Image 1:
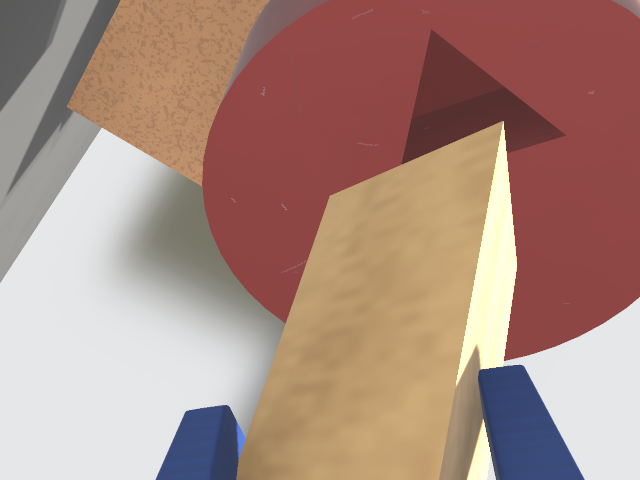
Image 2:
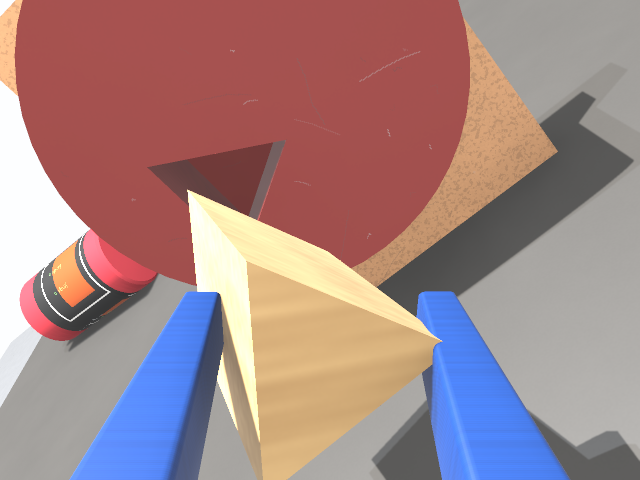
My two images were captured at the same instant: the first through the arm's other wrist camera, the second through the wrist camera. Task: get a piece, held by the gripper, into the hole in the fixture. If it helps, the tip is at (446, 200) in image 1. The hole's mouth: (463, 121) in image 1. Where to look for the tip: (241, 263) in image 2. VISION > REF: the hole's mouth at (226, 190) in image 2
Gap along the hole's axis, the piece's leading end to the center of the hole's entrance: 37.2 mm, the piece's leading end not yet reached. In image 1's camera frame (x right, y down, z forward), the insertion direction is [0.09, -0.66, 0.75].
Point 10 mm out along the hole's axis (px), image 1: (467, 144)
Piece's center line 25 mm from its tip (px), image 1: (421, 310)
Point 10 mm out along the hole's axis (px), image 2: (224, 203)
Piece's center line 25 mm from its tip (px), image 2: (263, 291)
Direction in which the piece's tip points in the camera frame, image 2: [-0.32, -0.23, 0.92]
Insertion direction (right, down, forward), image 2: [-0.07, -0.45, 0.89]
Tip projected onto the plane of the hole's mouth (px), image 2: (245, 207)
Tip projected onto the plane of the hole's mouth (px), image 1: (437, 104)

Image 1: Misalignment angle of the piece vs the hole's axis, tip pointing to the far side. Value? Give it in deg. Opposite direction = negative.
-13

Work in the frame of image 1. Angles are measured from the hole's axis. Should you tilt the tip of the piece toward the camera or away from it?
away

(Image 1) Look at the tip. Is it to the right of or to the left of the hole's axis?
Left

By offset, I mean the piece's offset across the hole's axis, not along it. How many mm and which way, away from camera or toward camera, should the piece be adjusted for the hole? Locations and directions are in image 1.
5.8 mm away from the camera.

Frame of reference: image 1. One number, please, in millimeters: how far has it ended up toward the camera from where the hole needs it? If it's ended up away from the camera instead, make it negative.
+5.8 mm

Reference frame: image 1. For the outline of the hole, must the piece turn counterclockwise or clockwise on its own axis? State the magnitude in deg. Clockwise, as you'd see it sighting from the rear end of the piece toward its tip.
40° counterclockwise

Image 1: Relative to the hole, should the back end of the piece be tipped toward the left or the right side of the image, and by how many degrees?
Toward the right side, 14 degrees

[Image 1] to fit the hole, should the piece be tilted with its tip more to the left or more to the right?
left

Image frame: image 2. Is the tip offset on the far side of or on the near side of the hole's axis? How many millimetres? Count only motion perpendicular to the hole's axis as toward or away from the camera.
5.0 mm to the far side

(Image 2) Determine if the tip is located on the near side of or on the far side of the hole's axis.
Far side
